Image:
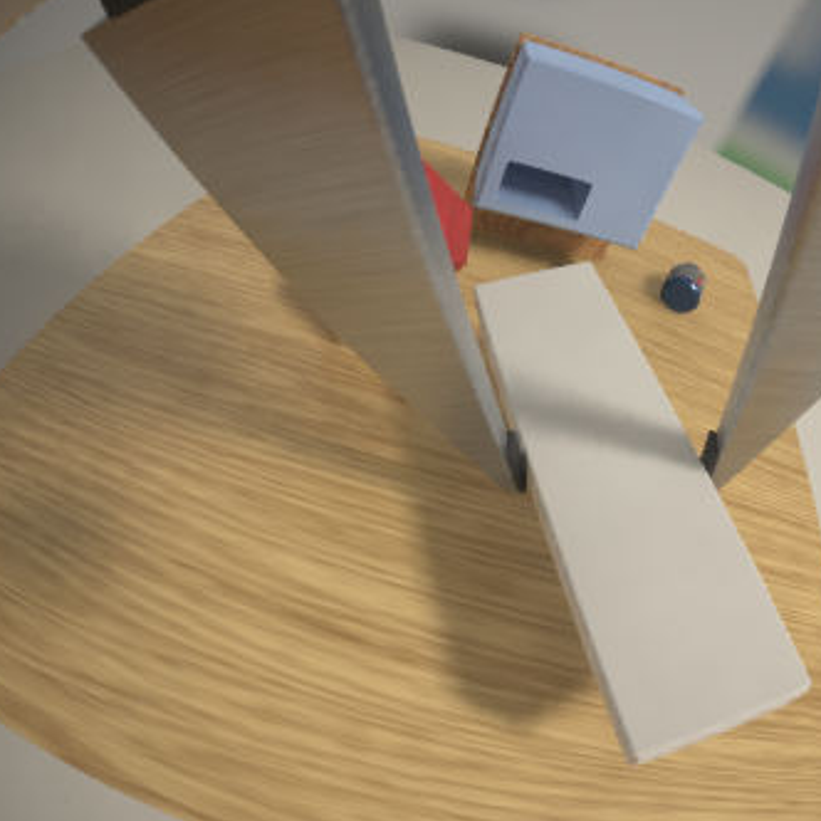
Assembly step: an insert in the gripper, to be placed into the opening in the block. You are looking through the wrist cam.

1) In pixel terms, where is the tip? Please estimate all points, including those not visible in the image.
(533, 294)
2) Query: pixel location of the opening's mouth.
(543, 191)
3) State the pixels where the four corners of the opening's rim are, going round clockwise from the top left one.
(508, 160), (593, 184), (577, 221), (494, 200)
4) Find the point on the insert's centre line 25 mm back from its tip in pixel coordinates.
(554, 343)
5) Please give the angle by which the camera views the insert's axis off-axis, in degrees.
39 deg
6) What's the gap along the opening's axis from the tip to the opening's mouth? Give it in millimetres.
Unclear at this size: roughly 64 to 91 mm. A closer look would settle it.
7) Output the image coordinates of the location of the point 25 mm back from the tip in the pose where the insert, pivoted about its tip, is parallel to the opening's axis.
(537, 340)
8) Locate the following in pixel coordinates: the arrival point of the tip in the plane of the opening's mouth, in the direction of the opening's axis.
(525, 195)
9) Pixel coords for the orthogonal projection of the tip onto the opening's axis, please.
(558, 288)
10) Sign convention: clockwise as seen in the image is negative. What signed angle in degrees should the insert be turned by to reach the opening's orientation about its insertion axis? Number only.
-23
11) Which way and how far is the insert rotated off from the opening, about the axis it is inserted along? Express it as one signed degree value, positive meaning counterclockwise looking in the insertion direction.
+23°
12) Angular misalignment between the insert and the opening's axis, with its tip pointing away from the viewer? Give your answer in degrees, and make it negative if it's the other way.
-6
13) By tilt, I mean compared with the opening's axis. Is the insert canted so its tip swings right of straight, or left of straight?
Left
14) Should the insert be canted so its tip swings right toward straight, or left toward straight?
Right
